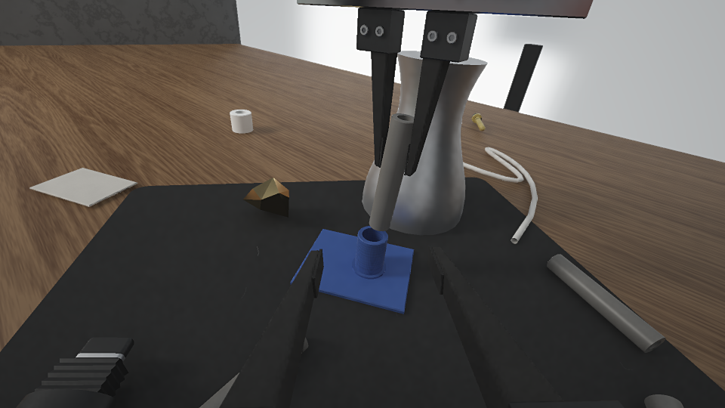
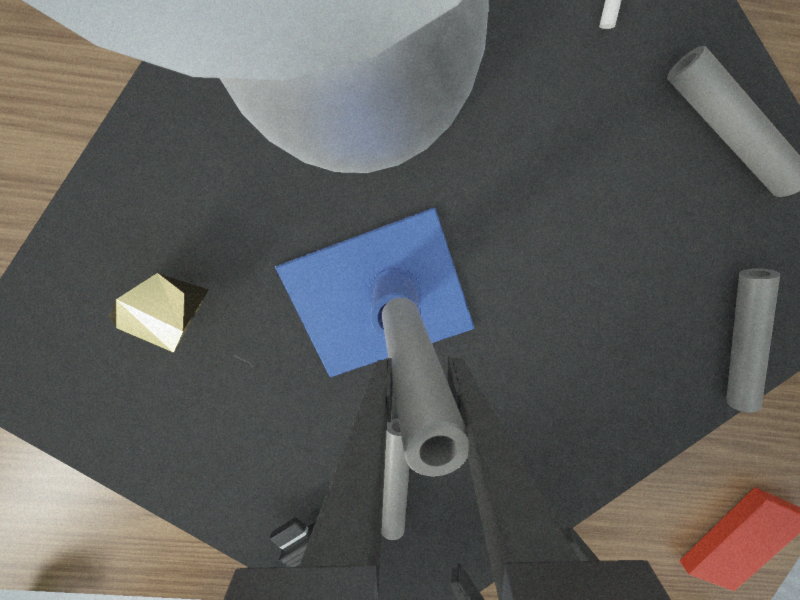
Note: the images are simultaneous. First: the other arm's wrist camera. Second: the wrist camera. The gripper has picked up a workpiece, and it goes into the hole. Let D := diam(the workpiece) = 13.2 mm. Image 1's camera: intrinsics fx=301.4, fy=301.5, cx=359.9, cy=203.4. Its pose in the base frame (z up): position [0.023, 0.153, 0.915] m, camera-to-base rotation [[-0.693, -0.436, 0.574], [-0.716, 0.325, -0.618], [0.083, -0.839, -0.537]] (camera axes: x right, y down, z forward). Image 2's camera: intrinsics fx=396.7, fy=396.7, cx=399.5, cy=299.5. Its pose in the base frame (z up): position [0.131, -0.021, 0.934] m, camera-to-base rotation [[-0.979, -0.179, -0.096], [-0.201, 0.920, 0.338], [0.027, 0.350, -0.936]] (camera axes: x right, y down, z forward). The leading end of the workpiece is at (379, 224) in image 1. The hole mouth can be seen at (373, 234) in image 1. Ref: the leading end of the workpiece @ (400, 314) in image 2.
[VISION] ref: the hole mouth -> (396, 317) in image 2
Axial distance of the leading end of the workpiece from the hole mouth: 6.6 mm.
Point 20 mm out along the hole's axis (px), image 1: (376, 208)
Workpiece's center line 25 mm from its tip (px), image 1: (387, 191)
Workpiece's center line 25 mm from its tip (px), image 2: (409, 347)
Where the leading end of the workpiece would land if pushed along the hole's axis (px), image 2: (399, 308)
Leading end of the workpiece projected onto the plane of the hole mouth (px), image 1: (378, 232)
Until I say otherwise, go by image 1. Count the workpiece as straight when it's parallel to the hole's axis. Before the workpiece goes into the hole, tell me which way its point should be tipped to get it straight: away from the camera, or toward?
Toward
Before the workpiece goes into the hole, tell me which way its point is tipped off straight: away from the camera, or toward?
Away
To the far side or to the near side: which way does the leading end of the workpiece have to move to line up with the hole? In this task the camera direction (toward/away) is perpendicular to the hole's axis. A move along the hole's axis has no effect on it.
Near side
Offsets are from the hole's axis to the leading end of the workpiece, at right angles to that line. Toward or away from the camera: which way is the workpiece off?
Away from the camera
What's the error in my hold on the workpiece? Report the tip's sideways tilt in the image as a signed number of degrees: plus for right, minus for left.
-4°
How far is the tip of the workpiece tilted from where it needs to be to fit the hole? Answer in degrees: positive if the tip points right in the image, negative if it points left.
-4°
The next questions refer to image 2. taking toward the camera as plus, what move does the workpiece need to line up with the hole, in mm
-4 mm
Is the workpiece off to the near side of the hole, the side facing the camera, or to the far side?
near
